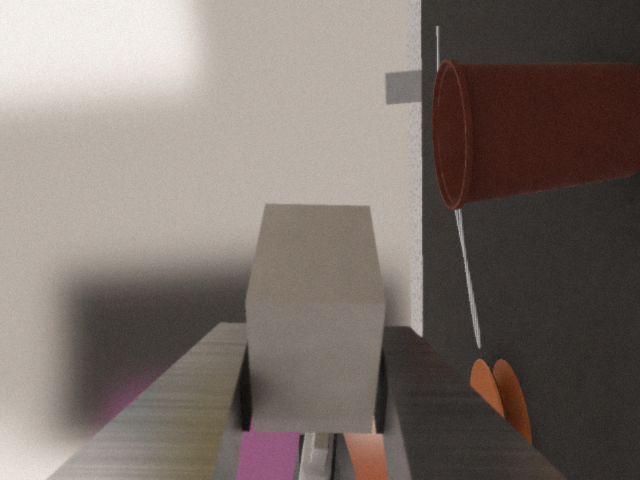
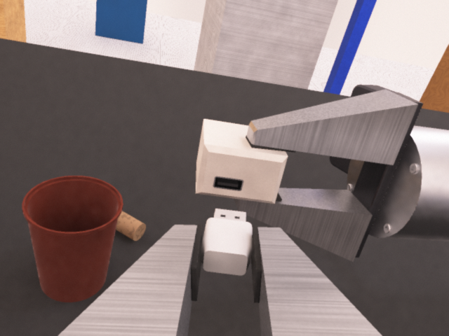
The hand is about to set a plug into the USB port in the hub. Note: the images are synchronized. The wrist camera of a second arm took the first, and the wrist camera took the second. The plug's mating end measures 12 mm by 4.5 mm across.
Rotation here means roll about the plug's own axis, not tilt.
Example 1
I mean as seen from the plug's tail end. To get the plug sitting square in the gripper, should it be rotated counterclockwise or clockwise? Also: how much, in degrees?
Counterclockwise, 4.8 deg

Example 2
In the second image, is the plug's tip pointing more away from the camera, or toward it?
Away

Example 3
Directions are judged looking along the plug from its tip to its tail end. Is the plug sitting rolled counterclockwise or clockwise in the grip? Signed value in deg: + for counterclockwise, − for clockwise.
4.8

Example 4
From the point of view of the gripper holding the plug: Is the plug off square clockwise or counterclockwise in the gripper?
Clockwise
